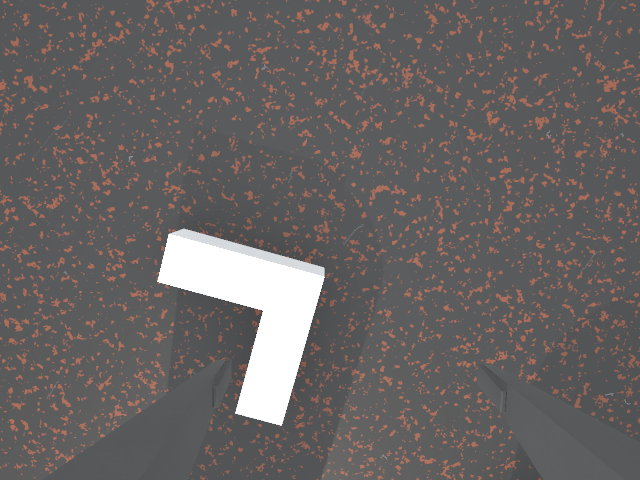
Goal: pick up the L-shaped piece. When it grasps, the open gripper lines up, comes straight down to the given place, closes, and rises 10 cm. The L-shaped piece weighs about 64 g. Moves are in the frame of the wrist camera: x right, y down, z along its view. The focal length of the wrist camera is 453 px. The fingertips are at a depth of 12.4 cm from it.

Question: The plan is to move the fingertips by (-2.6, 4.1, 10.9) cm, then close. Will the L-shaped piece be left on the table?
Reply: No

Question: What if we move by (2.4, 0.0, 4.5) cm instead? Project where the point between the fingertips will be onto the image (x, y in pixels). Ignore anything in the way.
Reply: (410, 335)

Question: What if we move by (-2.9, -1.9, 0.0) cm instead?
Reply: (247, 301)

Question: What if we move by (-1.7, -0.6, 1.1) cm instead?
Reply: (293, 339)

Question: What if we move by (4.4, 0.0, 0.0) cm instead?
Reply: (516, 370)
